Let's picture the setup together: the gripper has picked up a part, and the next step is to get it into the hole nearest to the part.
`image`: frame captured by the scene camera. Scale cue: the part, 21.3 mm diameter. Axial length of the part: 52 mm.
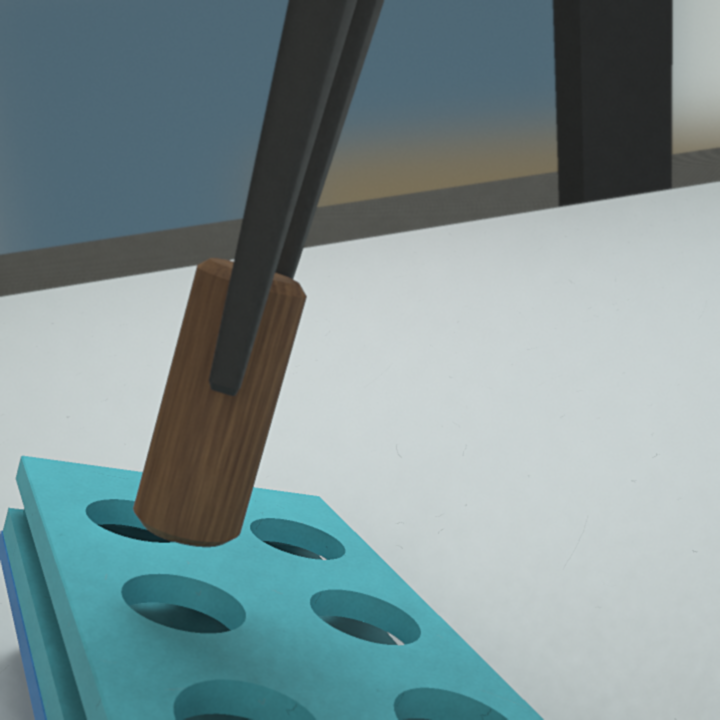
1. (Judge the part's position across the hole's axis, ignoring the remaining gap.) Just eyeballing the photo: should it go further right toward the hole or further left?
It should go further right.
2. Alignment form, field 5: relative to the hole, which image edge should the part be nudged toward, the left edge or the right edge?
Right edge
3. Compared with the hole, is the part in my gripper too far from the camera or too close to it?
It's too close to the camera.
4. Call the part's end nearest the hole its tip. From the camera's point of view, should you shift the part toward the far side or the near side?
The far side
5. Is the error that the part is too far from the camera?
No
